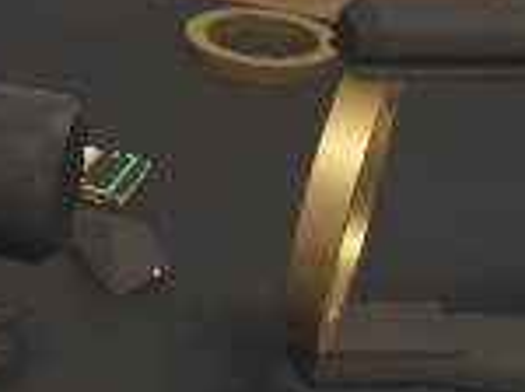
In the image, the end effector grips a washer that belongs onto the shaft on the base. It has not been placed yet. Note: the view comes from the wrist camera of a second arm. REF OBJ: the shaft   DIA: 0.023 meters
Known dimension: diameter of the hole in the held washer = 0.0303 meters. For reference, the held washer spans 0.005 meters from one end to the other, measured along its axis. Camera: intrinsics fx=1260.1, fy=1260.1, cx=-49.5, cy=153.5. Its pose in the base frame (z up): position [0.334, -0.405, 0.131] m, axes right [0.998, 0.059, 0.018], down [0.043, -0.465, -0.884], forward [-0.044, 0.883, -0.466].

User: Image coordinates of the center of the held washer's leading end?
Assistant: (322, 197)
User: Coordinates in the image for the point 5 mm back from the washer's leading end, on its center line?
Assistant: (361, 207)
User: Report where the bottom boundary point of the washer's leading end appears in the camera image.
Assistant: (282, 342)
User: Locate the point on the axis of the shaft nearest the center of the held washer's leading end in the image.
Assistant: (317, 227)
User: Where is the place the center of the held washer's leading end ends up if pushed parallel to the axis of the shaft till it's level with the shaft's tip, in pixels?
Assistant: (82, 156)
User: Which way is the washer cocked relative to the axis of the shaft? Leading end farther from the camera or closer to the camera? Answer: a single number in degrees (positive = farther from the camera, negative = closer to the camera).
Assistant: 6
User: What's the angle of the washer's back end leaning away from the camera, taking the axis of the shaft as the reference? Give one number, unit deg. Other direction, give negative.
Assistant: -6
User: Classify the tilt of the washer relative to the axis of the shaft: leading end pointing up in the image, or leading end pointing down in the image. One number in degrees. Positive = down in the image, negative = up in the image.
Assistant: -5
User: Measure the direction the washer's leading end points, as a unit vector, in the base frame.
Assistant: [-0.92, 0.40, 0.03]
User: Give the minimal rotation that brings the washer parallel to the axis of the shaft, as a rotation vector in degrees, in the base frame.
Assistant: [0, -1, 8]
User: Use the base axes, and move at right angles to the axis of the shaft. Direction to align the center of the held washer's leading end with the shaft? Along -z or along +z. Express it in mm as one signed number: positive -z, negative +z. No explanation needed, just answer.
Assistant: 0.5
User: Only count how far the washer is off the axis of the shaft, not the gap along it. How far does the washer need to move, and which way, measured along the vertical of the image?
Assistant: 3.9 mm toward the bottom
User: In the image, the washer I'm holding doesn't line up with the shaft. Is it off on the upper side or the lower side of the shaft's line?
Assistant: upper
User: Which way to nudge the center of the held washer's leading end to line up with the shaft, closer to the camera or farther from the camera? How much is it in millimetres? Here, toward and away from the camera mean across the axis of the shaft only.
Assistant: Can't tell exactly from this view: somewhere between 12.0 mm closer and 1.0 mm closer. I'd look again from closer, or from another side.
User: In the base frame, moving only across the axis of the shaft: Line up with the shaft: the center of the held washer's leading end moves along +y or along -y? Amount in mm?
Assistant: -y, 7.1 mm
